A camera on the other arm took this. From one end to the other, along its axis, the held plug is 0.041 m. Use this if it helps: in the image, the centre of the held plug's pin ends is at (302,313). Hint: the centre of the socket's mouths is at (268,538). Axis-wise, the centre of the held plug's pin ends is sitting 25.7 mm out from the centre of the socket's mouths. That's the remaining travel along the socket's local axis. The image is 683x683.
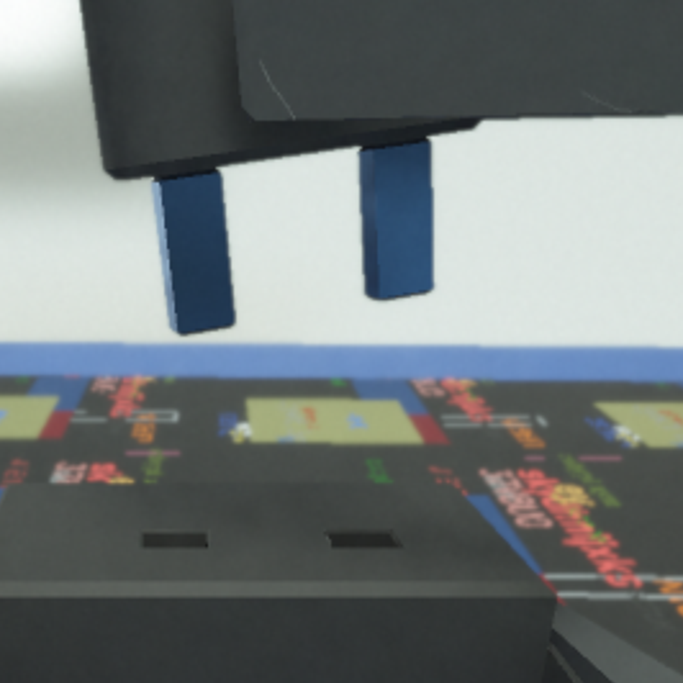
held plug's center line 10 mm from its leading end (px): (295,214)
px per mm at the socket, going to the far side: 3.2
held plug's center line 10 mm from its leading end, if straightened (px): (308,213)
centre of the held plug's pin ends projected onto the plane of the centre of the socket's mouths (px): (288,537)
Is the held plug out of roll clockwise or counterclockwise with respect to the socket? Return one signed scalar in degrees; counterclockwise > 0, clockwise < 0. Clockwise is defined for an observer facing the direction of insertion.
12
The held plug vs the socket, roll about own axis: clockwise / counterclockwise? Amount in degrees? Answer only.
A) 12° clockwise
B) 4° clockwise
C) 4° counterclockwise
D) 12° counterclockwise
D
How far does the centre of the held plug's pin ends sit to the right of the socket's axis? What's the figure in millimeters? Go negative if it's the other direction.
2.3
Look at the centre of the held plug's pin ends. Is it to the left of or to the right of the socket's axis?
right
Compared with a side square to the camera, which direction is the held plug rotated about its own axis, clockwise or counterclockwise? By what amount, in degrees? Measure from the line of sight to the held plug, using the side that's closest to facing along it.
counterclockwise, 20°
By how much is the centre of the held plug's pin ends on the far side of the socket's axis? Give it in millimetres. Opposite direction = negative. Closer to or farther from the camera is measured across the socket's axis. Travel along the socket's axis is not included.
0.5
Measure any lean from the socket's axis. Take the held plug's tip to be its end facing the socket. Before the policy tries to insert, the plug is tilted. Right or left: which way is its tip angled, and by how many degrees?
Right, 8 degrees
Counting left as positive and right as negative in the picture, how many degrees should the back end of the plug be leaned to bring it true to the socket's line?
-8°
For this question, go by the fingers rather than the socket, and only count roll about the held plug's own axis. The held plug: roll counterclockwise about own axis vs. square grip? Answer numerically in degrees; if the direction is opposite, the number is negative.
25
